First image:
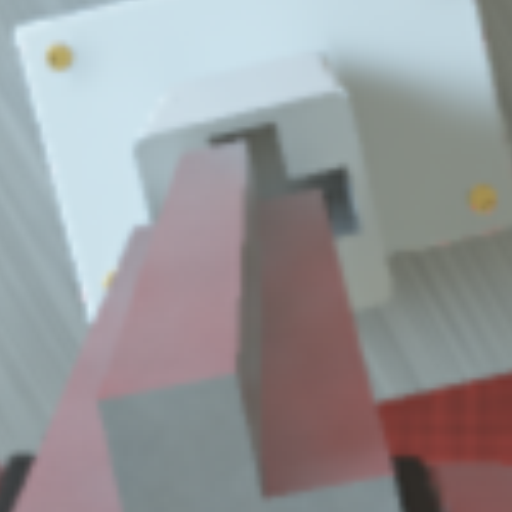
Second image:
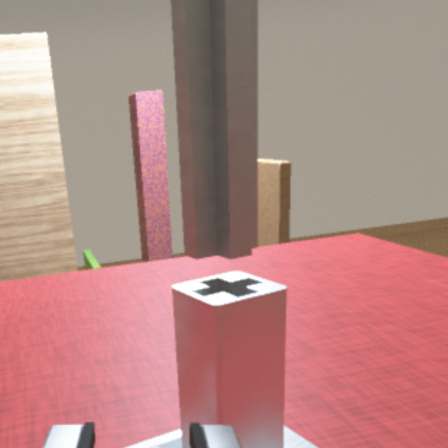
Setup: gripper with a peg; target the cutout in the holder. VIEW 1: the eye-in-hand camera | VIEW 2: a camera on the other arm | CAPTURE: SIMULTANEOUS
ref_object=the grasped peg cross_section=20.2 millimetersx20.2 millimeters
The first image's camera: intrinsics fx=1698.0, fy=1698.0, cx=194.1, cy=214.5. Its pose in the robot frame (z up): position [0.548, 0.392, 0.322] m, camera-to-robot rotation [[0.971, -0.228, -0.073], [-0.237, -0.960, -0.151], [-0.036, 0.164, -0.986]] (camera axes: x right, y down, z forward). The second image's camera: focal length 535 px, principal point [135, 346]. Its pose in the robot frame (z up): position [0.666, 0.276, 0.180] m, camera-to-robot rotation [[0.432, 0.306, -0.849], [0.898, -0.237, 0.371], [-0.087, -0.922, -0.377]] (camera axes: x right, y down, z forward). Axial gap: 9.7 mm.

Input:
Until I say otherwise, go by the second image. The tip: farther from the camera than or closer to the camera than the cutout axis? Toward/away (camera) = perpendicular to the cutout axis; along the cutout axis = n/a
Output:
farther
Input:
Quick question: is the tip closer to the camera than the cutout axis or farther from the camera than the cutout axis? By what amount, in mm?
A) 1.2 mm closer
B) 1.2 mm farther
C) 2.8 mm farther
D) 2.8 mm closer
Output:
C
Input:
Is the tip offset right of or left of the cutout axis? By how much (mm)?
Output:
left, 1.5 mm
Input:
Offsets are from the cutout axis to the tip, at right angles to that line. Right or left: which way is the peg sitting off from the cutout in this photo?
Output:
left
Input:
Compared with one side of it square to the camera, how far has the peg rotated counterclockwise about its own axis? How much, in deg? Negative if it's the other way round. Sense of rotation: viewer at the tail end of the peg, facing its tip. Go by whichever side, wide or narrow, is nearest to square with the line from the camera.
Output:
32
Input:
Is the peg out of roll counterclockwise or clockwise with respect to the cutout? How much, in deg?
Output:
clockwise, 2 deg
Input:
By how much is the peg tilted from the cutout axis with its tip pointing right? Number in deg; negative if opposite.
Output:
0
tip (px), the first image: [233, 239]
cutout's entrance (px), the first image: [263, 220]
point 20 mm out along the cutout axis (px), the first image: [264, 254]
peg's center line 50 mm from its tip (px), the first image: [224, 356]
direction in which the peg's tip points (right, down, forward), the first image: [0.04, -0.16, 0.99]
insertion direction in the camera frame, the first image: [0.04, -0.16, 0.99]
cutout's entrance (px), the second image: [227, 286]
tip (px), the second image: [221, 251]
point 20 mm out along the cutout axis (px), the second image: [225, 216]
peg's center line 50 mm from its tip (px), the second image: [215, 54]
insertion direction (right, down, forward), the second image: [0.09, 0.92, 0.38]
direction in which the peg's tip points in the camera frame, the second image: [0.09, 0.92, 0.38]
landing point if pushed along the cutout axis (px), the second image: [222, 284]
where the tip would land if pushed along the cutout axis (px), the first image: [234, 223]
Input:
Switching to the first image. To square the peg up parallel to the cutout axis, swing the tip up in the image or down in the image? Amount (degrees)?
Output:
0 deg
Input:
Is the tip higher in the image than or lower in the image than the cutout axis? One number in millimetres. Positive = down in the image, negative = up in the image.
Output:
0.4
